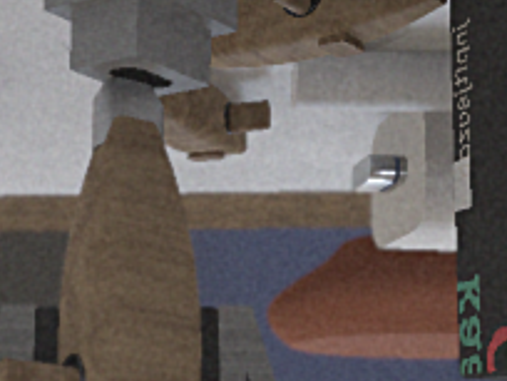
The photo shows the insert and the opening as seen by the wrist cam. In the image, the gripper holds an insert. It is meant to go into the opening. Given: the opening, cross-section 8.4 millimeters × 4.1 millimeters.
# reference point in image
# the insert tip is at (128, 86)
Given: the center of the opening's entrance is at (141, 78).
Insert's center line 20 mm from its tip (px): (128, 261)
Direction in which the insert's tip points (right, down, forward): [0.00, -0.91, 0.41]
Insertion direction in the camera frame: [0.02, -0.99, 0.16]
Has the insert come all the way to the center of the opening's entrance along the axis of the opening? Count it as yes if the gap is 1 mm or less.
Yes
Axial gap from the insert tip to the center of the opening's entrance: 0.6 mm
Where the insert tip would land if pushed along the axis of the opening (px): (128, 80)
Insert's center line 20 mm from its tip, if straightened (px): (125, 275)
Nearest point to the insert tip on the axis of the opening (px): (141, 83)
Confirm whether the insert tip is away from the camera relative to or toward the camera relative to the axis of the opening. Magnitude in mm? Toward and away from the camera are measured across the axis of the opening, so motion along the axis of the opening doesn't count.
1.1 mm away
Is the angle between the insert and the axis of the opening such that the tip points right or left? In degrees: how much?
0.9 deg left
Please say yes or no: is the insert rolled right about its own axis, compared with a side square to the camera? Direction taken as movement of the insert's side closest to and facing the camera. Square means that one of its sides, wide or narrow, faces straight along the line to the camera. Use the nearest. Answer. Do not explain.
Yes
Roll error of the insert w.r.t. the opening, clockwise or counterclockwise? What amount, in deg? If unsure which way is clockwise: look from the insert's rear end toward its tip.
26.7 deg counterclockwise
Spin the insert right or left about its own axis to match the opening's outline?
Right
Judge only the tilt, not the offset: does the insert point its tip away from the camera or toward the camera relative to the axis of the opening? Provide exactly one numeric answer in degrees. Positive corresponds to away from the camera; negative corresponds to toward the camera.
15.0
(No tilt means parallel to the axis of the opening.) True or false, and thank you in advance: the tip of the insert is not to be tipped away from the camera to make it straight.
True
